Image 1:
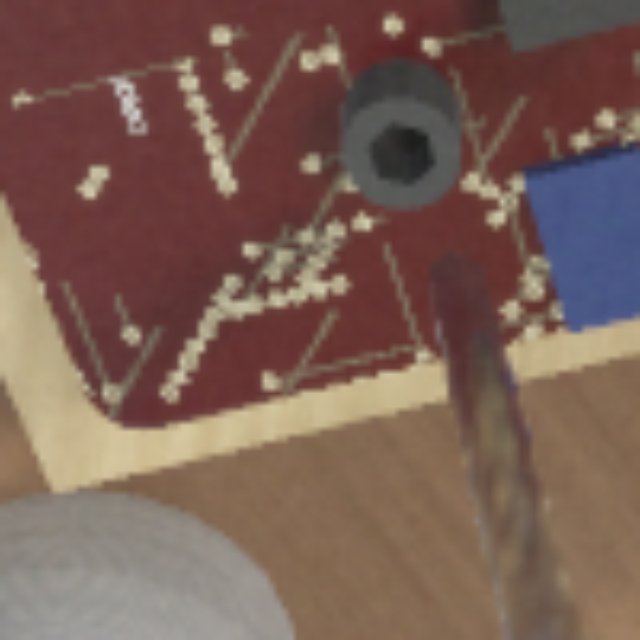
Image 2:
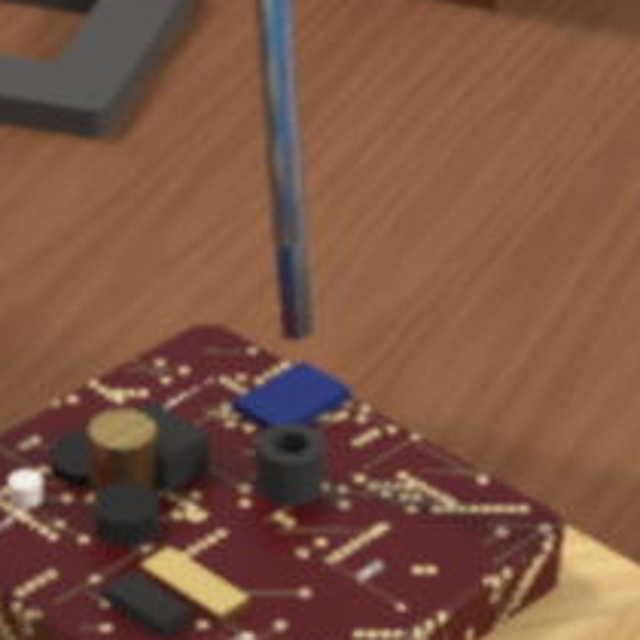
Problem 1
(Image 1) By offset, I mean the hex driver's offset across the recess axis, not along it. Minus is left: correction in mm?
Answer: -3 mm

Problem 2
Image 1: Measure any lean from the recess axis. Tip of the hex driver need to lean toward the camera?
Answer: Yes

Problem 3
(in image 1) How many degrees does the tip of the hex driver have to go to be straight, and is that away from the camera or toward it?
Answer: 3°, toward the camera

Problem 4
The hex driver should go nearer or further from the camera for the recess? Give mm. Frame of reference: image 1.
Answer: Nearer, 2 mm.

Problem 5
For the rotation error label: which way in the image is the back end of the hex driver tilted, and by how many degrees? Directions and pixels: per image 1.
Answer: Right, 5°

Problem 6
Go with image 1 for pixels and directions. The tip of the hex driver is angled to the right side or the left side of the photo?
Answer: It is angled to the left side.

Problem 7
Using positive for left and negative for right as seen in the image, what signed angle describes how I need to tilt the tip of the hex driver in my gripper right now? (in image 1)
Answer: -5°

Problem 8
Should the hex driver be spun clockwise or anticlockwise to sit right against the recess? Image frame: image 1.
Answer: anticlockwise

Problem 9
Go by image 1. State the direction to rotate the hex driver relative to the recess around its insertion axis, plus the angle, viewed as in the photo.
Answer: counterclockwise, 12°

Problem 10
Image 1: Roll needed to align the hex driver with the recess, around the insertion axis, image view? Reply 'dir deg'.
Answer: ccw 12
